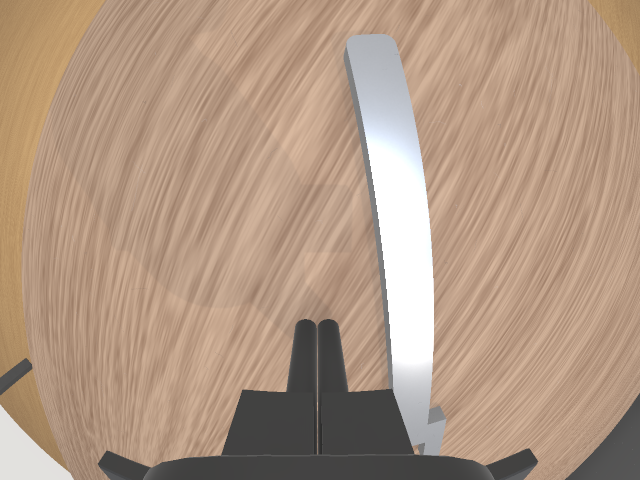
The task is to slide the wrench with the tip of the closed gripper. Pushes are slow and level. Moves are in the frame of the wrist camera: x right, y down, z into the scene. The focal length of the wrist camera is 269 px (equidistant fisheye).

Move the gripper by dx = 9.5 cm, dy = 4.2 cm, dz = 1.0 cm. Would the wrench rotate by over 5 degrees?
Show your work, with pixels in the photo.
The push goes from [317, 338] to [472, 383].
In the photo, it goes mostly right.
The center of mass is at [409, 339].
The push's line passes below the center of mass.
Pushing right, below the center of mass, turns it counterclockwise.
Answer: Yes

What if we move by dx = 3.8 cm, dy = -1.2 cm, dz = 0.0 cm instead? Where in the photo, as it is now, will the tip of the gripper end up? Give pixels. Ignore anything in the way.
[396, 311]

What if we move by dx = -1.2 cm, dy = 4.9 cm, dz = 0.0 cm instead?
[294, 419]
